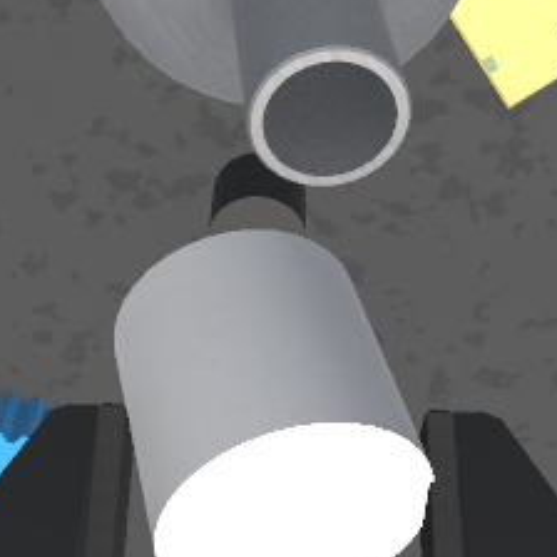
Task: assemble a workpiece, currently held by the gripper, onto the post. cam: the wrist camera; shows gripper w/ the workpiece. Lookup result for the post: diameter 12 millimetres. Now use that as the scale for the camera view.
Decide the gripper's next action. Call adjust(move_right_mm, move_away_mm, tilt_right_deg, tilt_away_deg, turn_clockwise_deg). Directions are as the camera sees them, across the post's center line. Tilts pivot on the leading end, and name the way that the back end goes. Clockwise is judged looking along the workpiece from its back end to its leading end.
adjust(9.0, -8.8, -8, -1, 0)
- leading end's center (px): (235, 324)
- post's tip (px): (330, 121)
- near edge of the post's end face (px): (321, 48)
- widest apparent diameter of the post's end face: 166 px
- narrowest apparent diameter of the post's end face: 137 px
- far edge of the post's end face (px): (337, 186)
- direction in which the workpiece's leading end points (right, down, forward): [-0.23, -0.69, 0.69]
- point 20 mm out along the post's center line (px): (372, 307)
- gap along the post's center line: 10 mm
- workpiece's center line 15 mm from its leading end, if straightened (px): (252, 488)
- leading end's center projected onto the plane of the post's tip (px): (226, 233)
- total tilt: 8°
